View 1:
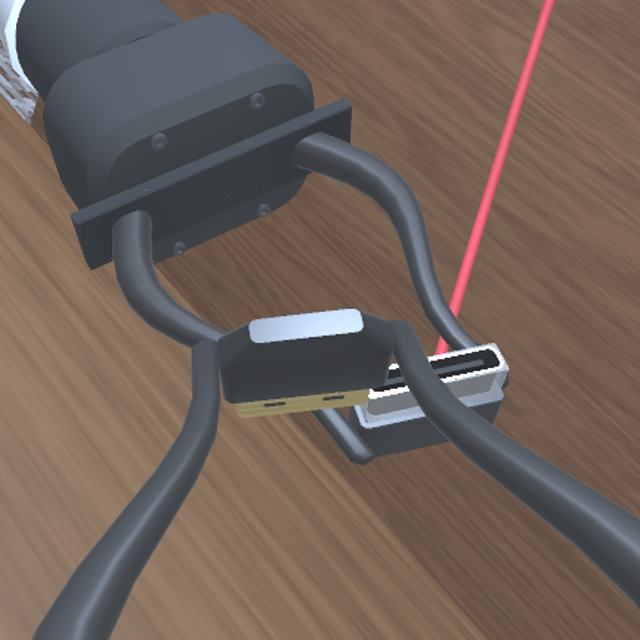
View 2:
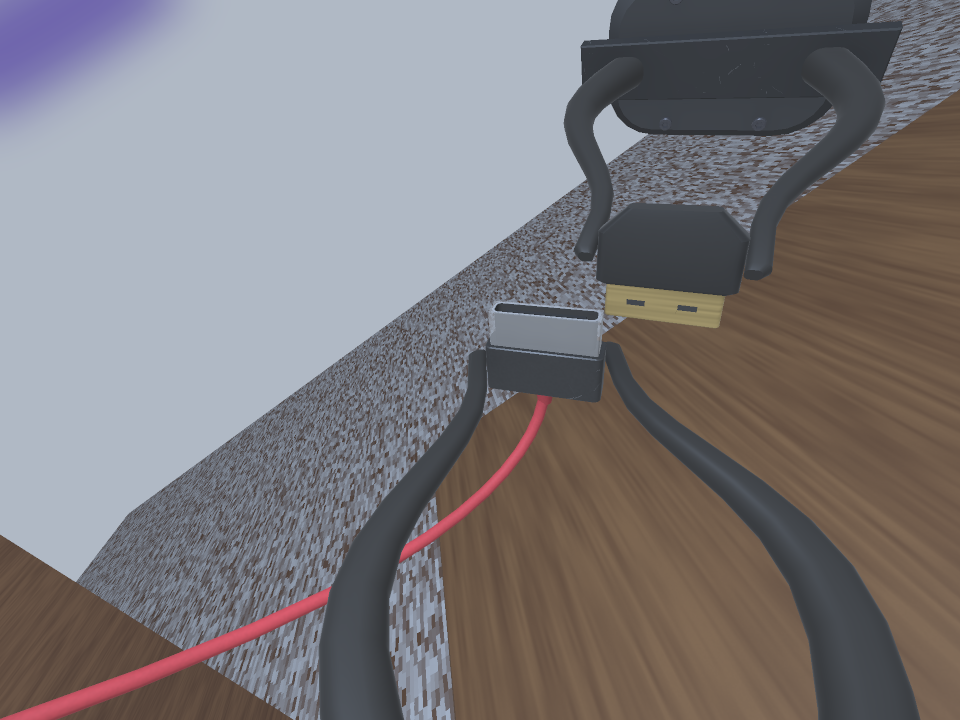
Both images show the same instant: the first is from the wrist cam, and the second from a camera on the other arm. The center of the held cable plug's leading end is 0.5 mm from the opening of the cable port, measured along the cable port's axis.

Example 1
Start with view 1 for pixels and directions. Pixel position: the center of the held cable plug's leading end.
x=301, y=402

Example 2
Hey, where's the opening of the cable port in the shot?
x=433, y=370

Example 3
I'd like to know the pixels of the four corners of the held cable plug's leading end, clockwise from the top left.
x=235, y=400, x=364, y=386, x=368, y=404, x=237, y=418

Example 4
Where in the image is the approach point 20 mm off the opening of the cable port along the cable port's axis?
x=448, y=314

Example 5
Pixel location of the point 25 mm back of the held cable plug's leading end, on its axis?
x=304, y=338

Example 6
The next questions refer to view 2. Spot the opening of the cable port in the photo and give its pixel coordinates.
x=545, y=311

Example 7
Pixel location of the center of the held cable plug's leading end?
x=659, y=317

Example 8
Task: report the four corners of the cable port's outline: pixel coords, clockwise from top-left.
x=498, y=302, x=599, y=311, x=597, y=320, x=493, y=311

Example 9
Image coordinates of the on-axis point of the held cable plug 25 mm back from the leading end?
x=672, y=224

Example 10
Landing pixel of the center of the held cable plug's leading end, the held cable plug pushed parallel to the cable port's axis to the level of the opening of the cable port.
x=659, y=319

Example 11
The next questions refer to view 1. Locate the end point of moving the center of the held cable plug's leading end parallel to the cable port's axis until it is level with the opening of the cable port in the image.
x=301, y=403

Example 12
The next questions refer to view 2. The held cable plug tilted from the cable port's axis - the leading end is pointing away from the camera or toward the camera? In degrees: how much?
Toward, 3°

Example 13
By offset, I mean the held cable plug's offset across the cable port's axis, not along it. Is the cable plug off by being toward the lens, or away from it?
Toward the lens, 1 mm.

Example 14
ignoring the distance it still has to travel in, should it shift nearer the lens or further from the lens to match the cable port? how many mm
further from the lens, 1 mm

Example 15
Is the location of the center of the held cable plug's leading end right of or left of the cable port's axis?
Right

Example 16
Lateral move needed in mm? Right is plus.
-31 mm

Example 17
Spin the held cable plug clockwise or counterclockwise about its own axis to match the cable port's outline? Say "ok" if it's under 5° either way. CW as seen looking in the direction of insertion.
Counterclockwise

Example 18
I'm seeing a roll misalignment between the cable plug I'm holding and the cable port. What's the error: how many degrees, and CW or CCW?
6° CW

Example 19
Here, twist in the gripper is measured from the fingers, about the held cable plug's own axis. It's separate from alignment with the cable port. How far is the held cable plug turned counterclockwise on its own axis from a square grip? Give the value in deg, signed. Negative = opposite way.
+1

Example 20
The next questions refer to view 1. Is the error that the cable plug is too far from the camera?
No

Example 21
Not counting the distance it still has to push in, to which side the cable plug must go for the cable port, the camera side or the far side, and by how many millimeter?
To the far side, 14 mm.
